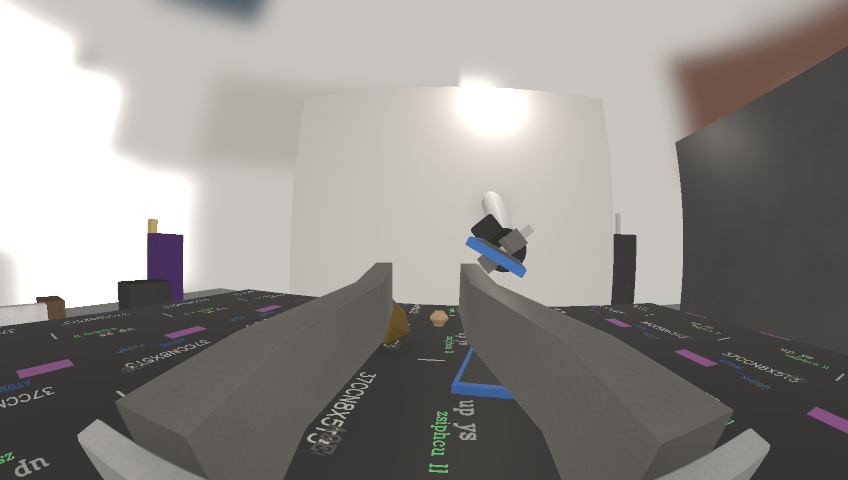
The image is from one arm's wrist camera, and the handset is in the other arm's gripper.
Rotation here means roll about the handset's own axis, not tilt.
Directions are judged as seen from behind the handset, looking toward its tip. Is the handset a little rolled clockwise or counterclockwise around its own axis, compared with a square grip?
clockwise

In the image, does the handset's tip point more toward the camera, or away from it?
toward
